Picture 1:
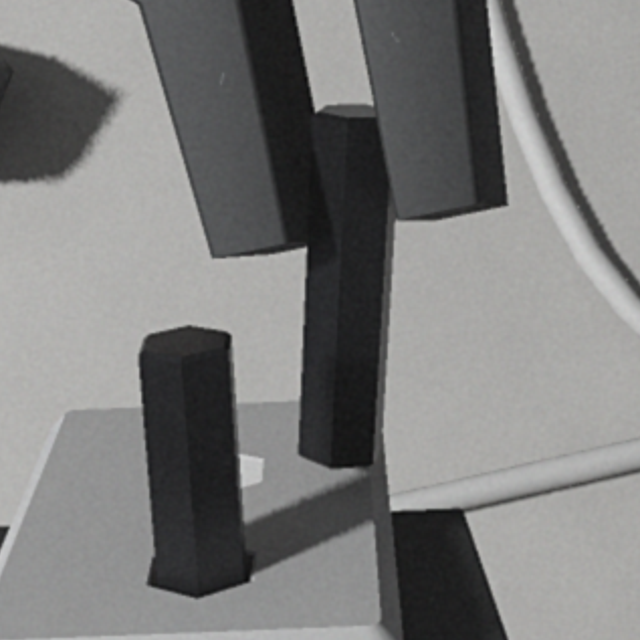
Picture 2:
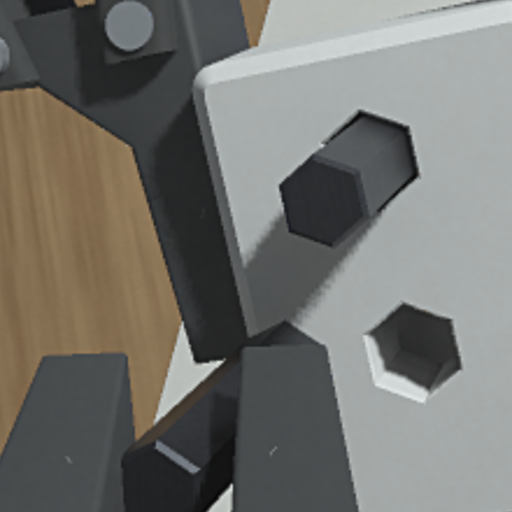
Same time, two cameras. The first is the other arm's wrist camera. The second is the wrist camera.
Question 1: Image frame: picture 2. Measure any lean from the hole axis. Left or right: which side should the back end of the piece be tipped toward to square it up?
Right

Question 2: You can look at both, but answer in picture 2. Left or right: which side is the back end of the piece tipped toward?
Left

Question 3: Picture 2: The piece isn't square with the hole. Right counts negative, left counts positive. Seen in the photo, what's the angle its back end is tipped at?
4.4°

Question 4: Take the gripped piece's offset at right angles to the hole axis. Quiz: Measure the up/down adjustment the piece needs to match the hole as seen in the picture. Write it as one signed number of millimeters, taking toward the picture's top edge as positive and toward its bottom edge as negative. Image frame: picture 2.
+1 mm

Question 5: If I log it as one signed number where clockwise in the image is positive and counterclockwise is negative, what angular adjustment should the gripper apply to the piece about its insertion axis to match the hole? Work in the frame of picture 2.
-13.3°

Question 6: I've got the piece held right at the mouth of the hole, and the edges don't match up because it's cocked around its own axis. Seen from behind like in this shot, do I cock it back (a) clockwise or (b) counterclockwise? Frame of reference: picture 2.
b

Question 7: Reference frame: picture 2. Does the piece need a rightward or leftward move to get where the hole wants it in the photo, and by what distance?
Rightward, 11 mm

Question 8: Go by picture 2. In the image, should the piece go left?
No

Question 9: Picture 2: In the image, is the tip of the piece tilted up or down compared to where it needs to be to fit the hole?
up

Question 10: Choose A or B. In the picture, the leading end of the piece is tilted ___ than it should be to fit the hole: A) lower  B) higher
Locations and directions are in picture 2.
B

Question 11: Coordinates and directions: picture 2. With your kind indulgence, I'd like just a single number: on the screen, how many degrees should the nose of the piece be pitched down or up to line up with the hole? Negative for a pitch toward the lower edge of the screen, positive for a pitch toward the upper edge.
-2.7°
